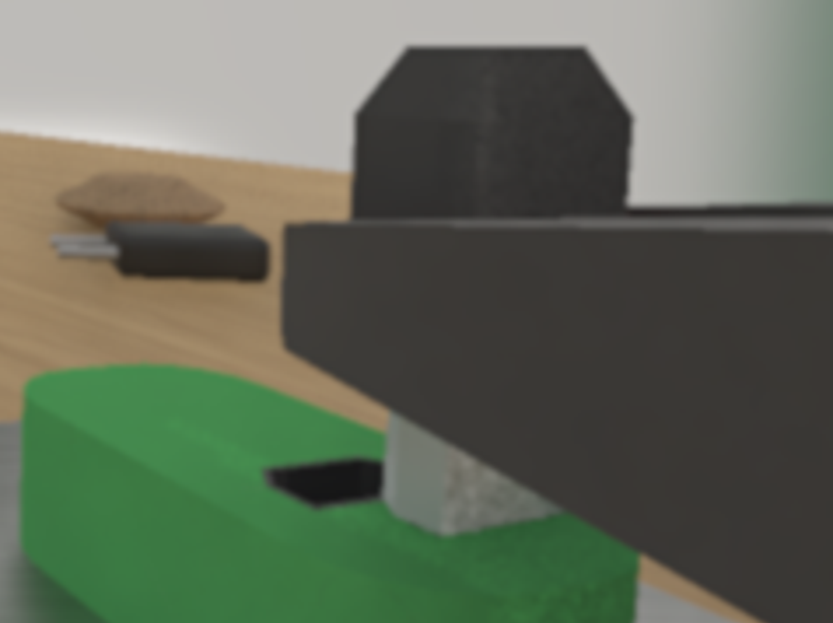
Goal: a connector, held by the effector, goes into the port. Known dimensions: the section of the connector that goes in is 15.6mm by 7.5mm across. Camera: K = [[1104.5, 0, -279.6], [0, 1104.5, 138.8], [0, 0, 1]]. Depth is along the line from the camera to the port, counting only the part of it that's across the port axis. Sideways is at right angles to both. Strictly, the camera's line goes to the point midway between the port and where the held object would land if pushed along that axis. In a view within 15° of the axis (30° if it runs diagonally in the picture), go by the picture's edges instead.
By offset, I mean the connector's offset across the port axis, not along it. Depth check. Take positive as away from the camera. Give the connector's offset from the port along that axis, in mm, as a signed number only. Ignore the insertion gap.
-2
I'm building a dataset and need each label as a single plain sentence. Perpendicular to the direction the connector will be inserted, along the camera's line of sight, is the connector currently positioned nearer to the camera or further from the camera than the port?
It is positioned nearer to the camera.
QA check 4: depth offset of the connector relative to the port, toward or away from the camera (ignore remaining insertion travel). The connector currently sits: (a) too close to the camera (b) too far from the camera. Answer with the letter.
a
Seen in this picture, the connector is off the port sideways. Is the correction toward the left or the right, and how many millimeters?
Toward the left, 9 mm
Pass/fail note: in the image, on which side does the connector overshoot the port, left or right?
Right
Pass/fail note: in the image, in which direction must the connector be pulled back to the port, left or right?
Left
